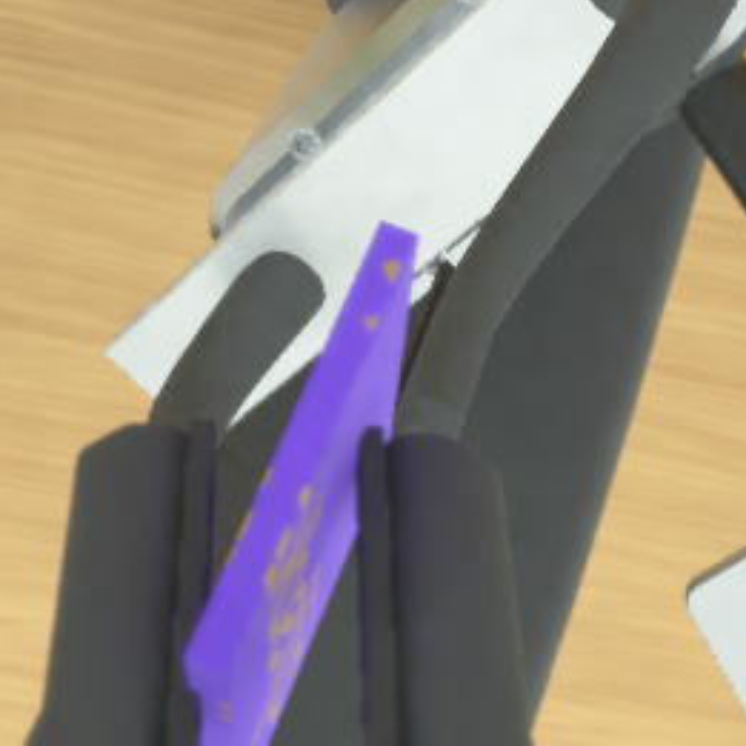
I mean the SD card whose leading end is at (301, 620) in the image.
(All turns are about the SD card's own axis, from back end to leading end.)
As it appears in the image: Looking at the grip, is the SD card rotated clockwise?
yes
